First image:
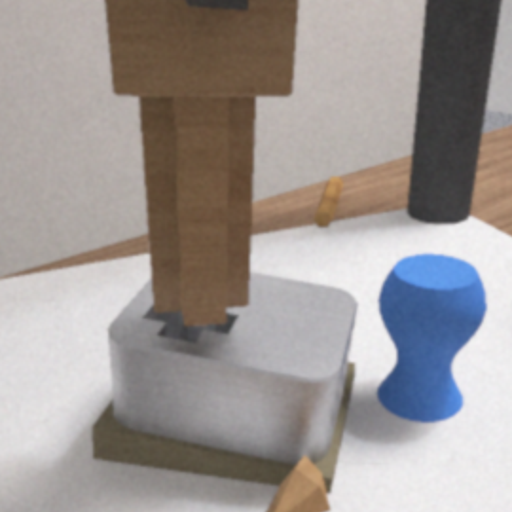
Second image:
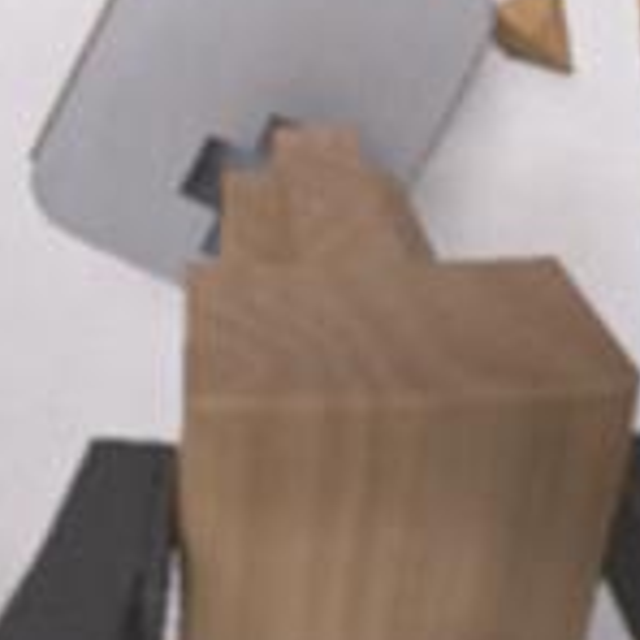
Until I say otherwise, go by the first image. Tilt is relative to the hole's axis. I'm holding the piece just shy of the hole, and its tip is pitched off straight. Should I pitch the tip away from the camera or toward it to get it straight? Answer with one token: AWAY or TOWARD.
TOWARD
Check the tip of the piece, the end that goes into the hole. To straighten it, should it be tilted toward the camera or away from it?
Toward the camera
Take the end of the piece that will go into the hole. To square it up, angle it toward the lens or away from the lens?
Toward the lens
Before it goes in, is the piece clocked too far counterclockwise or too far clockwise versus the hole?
counterclockwise
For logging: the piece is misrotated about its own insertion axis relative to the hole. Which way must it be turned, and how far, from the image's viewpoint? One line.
clockwise 25 degrees
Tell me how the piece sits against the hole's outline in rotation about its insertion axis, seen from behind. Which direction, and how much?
Counterclockwise, 25 degrees
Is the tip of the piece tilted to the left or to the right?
The tip is tilted to the right.
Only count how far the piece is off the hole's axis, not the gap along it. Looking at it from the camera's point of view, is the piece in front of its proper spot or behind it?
front
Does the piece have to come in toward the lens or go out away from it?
out
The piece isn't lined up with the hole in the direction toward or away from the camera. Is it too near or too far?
Too near
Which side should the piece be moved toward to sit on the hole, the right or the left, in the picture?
left
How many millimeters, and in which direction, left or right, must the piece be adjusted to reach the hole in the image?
3.0 mm, left
